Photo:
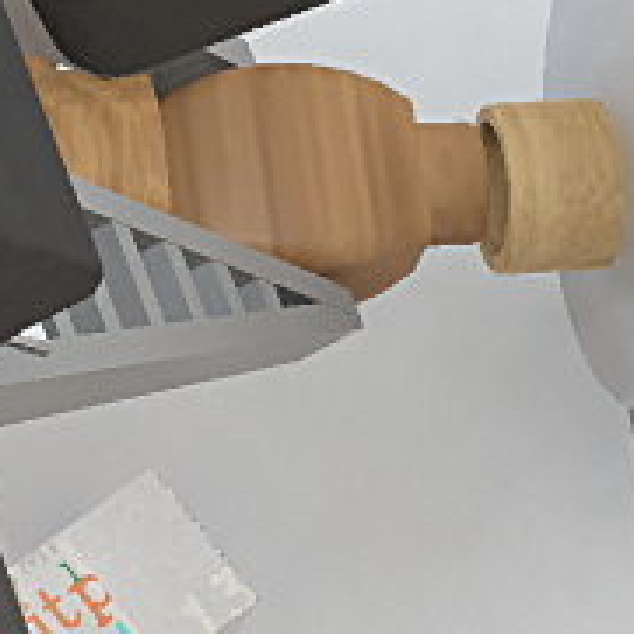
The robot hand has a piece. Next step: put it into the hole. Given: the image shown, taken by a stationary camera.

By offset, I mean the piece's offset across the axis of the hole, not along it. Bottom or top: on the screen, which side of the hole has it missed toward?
top
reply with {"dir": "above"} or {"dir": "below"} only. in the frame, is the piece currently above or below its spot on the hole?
{"dir": "above"}
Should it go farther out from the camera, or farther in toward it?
Farther in toward the camera, 3.1 mm.
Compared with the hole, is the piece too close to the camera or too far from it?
Too far
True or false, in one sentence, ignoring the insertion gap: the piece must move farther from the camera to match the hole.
False, it must not move farther from the camera.
